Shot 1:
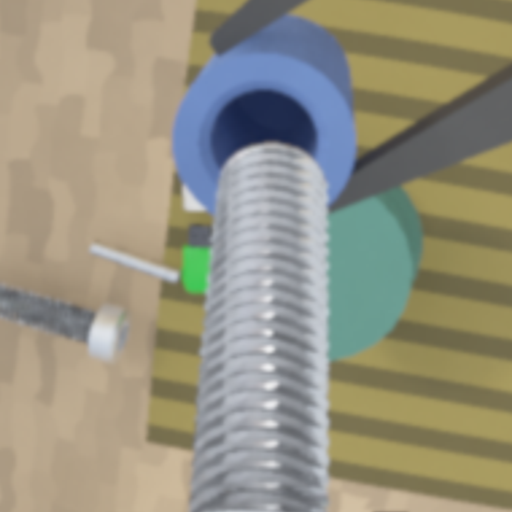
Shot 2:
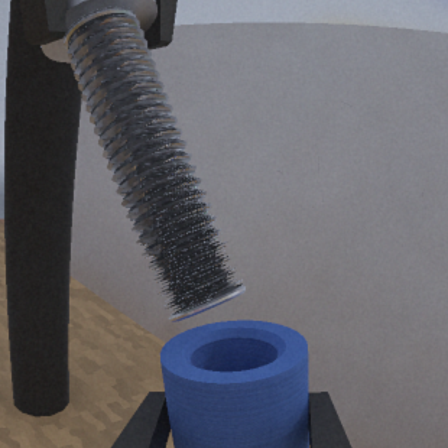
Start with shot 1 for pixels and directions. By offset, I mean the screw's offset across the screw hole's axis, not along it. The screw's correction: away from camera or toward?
Toward the camera.
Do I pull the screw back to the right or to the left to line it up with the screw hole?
left
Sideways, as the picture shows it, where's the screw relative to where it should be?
Too far right
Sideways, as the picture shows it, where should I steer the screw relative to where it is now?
Further left
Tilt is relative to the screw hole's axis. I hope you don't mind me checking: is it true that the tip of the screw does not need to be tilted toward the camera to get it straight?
Yes
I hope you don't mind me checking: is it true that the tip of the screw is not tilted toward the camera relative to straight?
No
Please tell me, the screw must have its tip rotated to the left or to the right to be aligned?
To the right.
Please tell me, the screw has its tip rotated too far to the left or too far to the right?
Too far to the left.
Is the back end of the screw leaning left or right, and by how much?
Right, 7°
